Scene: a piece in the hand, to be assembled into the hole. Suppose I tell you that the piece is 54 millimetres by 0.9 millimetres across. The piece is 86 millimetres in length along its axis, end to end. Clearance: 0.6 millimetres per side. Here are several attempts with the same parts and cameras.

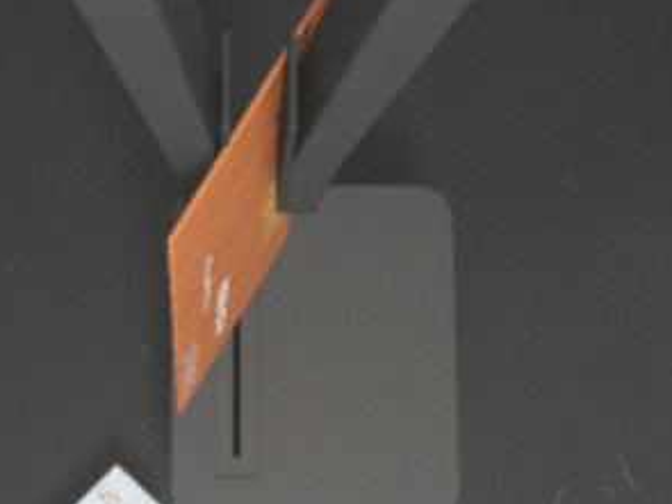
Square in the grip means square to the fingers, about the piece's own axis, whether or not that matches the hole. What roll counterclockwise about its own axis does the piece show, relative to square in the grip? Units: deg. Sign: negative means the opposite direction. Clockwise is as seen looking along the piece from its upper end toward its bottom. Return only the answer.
-30

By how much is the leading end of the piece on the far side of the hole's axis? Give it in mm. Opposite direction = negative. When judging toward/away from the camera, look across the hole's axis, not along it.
3.7
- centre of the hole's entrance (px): (236, 358)

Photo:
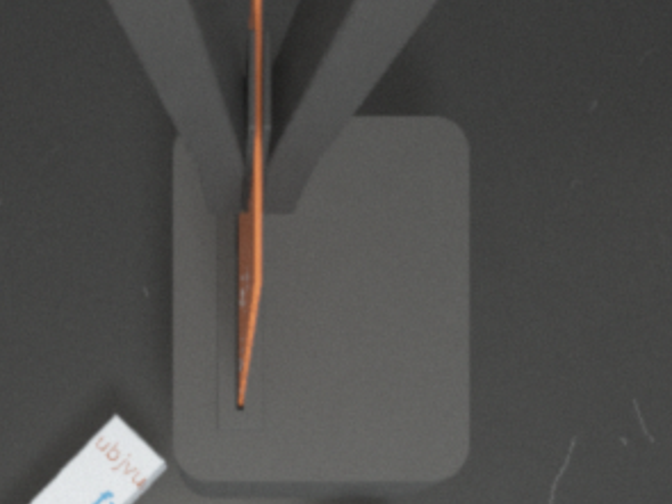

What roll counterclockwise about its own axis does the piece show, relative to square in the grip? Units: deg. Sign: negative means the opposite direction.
0

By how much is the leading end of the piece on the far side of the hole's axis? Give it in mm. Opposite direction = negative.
0.0
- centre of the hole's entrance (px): (240, 304)

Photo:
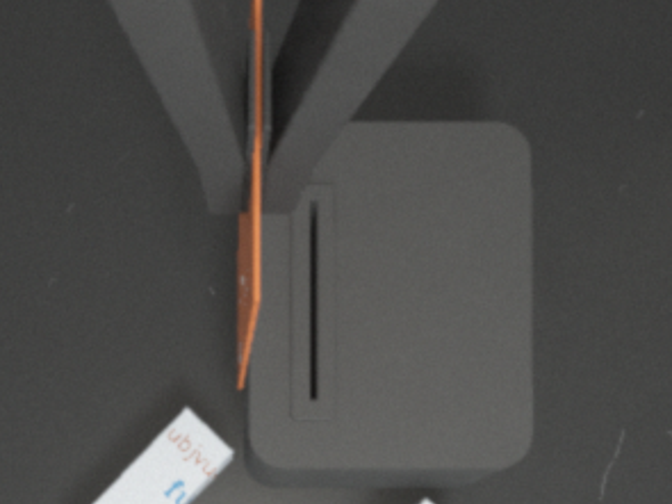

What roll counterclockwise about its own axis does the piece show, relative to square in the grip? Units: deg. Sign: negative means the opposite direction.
0

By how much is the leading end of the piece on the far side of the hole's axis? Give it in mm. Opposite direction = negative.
-4.6
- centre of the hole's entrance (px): (313, 300)

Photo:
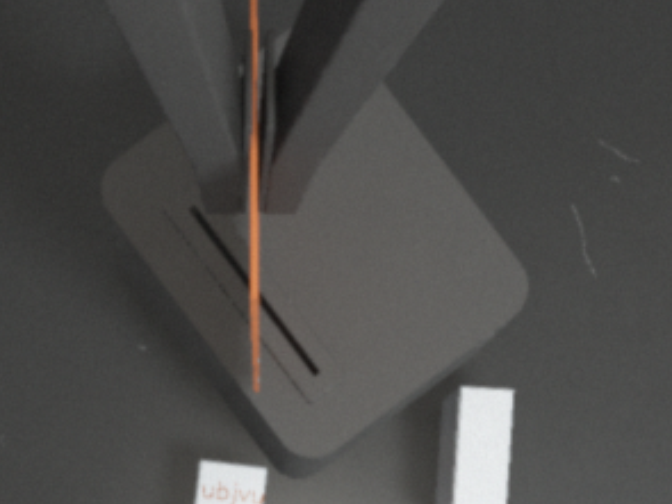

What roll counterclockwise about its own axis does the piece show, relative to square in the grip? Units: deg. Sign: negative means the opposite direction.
0

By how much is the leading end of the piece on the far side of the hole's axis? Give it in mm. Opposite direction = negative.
0.1
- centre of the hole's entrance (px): (254, 290)

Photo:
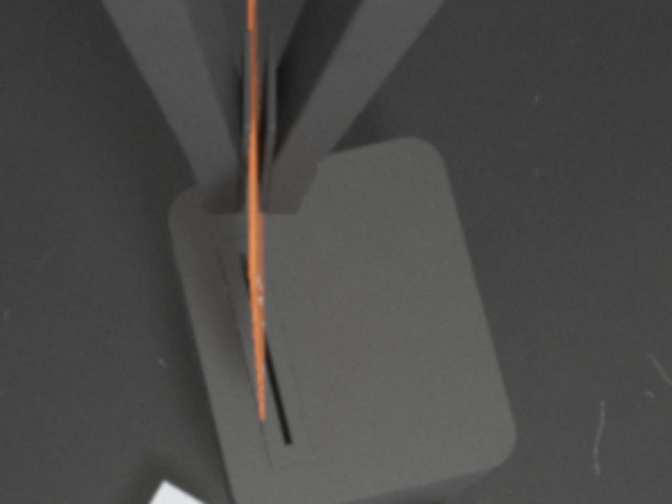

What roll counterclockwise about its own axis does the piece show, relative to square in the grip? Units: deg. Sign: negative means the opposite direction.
0

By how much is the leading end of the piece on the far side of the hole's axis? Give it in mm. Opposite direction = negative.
3.4
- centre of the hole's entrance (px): (265, 348)
